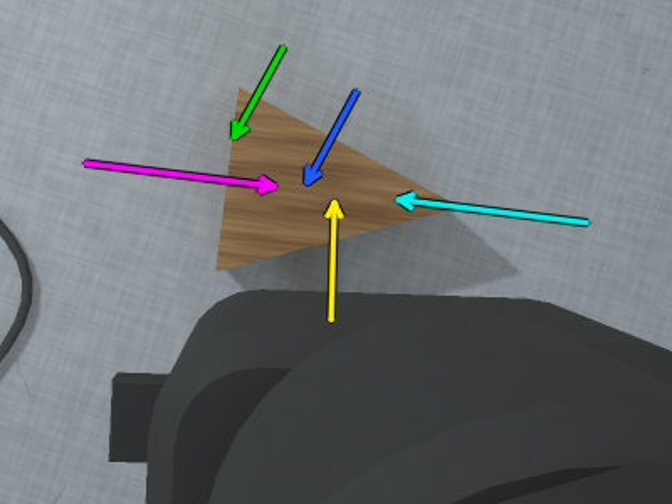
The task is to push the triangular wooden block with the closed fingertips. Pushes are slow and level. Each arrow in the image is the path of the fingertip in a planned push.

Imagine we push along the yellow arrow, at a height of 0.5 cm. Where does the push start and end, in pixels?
From [331, 320] to [334, 202]

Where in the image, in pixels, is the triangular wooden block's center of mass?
[303, 188]

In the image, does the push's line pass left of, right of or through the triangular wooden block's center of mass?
Right of it

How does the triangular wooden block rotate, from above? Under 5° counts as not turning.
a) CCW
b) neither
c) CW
a
